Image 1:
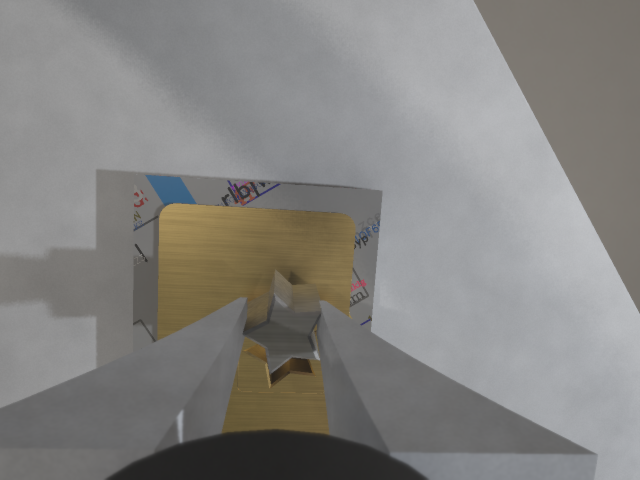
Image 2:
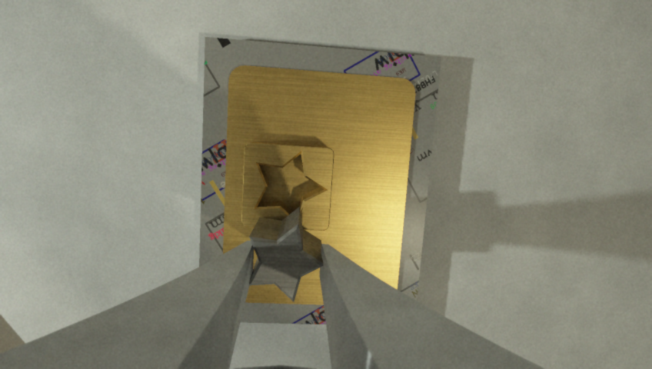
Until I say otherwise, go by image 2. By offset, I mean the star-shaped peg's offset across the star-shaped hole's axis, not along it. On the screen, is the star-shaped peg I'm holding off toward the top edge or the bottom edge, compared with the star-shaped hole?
bottom
